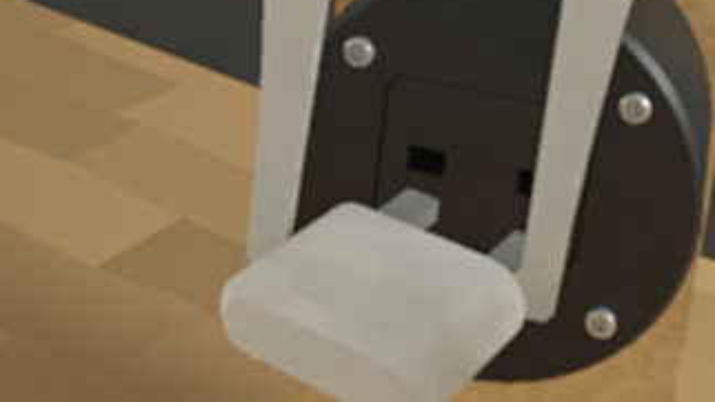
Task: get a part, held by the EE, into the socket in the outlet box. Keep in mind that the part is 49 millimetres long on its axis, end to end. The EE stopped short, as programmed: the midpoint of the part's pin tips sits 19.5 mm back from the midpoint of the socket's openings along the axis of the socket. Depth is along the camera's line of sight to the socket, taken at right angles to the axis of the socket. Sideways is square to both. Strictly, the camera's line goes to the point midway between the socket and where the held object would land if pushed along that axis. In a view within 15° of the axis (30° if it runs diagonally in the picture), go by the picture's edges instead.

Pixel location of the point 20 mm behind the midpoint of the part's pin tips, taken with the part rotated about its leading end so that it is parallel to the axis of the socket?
(451, 282)
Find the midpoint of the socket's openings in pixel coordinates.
(481, 172)
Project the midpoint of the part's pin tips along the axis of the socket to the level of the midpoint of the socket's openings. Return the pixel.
(497, 176)
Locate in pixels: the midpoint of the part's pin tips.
(476, 224)
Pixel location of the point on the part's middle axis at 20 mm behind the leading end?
(417, 272)
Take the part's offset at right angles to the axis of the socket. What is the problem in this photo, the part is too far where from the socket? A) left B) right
B
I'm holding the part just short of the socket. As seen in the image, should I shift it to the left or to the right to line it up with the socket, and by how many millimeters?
To the left, 3.1 mm
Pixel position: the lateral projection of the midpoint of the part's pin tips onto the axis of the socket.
(458, 220)
